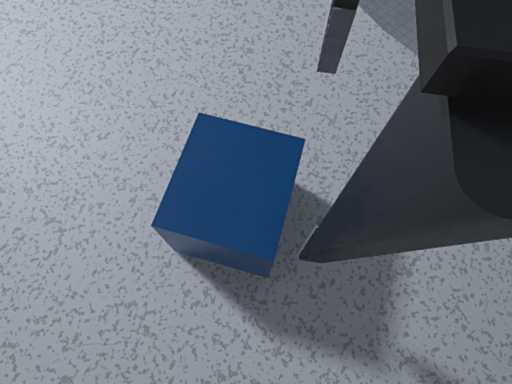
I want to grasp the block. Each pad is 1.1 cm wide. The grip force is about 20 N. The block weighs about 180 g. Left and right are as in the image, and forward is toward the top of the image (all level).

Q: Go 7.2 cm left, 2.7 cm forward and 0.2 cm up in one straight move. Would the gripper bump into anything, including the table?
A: Yes
